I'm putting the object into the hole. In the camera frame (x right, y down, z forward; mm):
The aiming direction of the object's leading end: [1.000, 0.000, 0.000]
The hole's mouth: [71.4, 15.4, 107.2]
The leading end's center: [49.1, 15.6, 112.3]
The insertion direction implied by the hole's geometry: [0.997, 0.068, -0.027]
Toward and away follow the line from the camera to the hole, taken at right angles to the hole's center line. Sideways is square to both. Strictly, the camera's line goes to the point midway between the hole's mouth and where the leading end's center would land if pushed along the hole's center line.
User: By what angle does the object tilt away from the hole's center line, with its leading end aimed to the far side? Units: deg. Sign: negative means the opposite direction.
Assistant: 1
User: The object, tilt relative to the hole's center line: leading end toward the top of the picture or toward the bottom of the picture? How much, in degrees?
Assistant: 4 deg up
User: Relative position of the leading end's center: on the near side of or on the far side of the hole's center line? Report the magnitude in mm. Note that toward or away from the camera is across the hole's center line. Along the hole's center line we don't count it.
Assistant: 5 mm to the far side
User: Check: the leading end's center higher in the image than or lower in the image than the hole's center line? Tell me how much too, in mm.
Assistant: 1 mm lower
